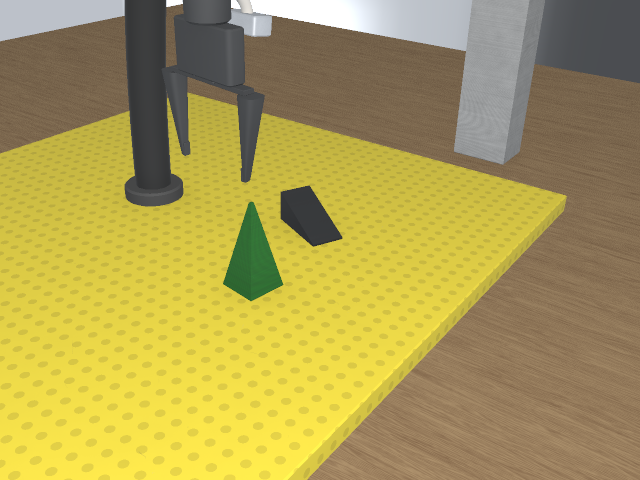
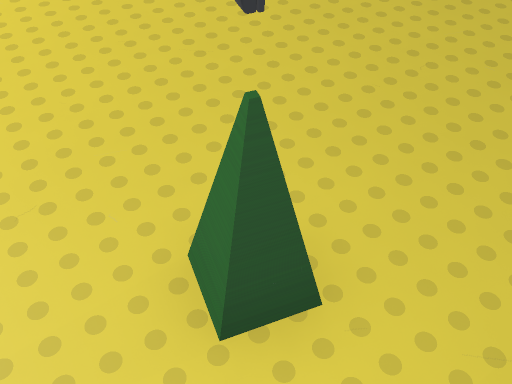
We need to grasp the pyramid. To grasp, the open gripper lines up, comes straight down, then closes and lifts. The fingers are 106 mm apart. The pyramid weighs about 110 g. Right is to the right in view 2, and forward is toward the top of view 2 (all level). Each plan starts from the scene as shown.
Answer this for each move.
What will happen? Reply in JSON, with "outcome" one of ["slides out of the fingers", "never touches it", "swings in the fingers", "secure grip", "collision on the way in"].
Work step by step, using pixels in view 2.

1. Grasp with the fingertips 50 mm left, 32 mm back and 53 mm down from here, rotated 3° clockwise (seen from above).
Open fingertips: (118, 183) and (376, 122)
Their height above the table: 92 mm
Way in: clear.
The fingers overlap it by 24 mm from their tips.
Width at the pads: 14 mm
Once gripped, the pads press on it about 10° from head-on.
Weight: about 110 g
Center of mass: (252, 241), 3 mm horizontally from the middle of where it's gripped
The pads can hold that.
Answer: {"outcome": "secure grip"}

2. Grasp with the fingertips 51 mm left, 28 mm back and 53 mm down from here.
Open fingertips: (116, 181) and (367, 114)
Their height above the table: 92 mm
Way in: clear.
The fingers overlap it by 24 mm from their tips.
Width at the pads: 14 mm
Once gripped, the pads press on it about 10° from head-on.
Weight: about 110 g
Center of mass: (252, 241), 0 mm horizontally from the middle of where it's gripped
The pads can hold that.
Answer: {"outcome": "secure grip"}
